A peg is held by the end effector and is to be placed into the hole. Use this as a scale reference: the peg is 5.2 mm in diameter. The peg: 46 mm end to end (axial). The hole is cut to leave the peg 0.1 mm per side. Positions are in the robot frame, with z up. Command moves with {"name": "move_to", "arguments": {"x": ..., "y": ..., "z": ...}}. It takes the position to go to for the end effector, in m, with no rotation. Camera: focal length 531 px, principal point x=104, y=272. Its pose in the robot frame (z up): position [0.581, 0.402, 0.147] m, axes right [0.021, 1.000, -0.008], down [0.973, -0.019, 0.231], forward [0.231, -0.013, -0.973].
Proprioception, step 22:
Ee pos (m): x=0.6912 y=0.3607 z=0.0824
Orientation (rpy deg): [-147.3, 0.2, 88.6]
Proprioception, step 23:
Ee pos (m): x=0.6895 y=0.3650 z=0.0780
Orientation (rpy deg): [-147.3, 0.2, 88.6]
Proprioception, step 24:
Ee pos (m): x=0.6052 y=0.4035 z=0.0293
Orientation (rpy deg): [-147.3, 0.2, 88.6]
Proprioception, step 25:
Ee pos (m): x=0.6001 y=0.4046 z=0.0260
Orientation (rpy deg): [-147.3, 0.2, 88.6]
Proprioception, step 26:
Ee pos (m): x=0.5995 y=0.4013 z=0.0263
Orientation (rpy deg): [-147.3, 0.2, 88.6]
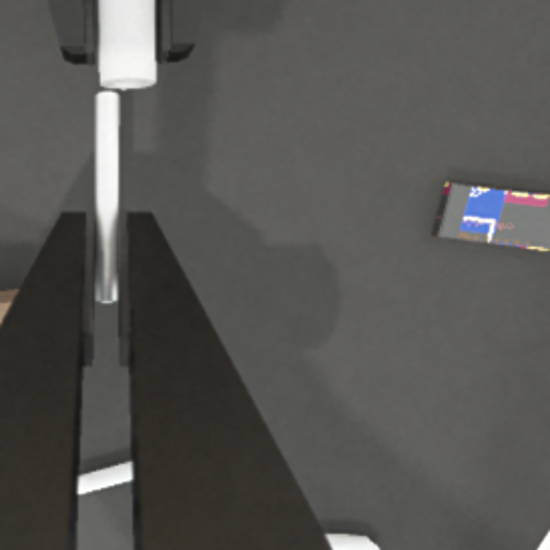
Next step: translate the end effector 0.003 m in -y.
{"name": "move_to", "arguments": {"x": 0.5995, "y": 0.3983, "z": 0.0263}}
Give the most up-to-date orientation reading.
[-147.3, 0.2, 88.6]
